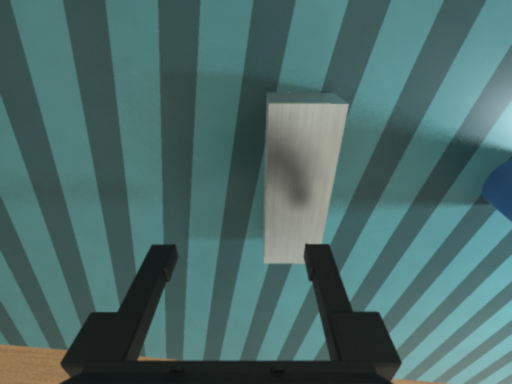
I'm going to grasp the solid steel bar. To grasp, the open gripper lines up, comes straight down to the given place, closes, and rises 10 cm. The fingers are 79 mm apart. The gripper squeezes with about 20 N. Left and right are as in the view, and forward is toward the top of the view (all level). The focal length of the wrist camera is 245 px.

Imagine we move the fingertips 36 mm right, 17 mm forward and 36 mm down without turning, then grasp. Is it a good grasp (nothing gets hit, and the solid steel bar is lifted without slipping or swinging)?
Yes.
